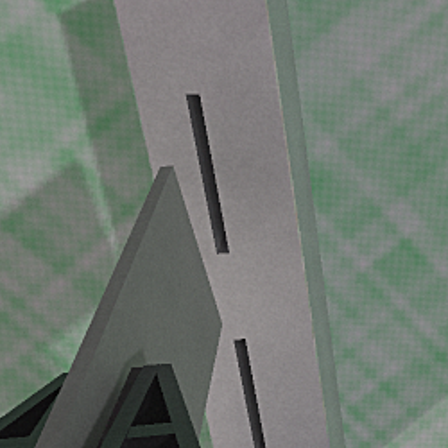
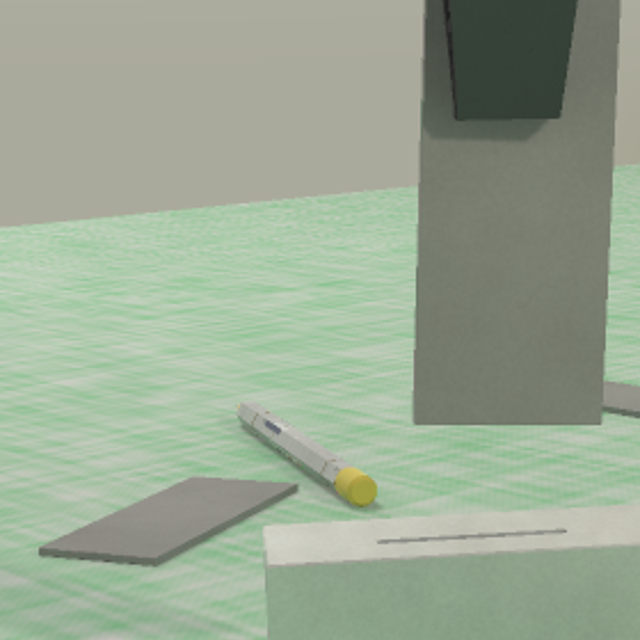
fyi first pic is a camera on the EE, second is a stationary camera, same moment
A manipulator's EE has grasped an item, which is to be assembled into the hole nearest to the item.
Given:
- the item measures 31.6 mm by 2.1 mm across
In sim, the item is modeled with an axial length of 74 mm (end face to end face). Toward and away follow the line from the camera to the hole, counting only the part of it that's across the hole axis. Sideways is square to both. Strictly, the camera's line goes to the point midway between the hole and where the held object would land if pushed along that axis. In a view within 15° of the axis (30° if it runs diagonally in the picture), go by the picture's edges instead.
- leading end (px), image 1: (193, 249)
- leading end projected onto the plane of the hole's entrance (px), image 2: (510, 535)
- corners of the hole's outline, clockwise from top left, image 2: (376, 540), (565, 529), (568, 532), (377, 544)
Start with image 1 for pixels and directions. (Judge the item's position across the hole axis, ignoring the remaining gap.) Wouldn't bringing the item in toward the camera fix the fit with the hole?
Yes
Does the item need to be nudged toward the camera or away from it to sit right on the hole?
Toward it
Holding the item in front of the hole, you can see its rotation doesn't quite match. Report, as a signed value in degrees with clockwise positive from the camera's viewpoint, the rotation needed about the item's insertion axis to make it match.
+4 degrees
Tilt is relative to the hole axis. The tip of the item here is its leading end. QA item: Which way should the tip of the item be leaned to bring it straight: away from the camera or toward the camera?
The tip should be leaned 2° away from the camera.
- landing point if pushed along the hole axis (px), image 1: (210, 208)
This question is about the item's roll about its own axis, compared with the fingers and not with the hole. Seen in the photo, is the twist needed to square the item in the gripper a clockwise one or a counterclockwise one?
It's a clockwise twist.
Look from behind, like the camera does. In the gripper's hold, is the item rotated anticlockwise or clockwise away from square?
It's rotated anticlockwise by 4 degrees.
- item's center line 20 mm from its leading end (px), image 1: (175, 310)
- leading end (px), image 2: (507, 424)
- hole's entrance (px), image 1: (208, 177)
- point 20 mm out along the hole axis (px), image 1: (189, 218)
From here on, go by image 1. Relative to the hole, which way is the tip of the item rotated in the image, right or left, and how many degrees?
Left, 3 degrees
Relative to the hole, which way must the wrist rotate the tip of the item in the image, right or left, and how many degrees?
Right, 3 degrees
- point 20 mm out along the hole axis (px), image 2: (469, 419)
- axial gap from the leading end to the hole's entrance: 19.0 mm
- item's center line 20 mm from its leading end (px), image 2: (512, 303)
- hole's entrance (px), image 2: (472, 536)
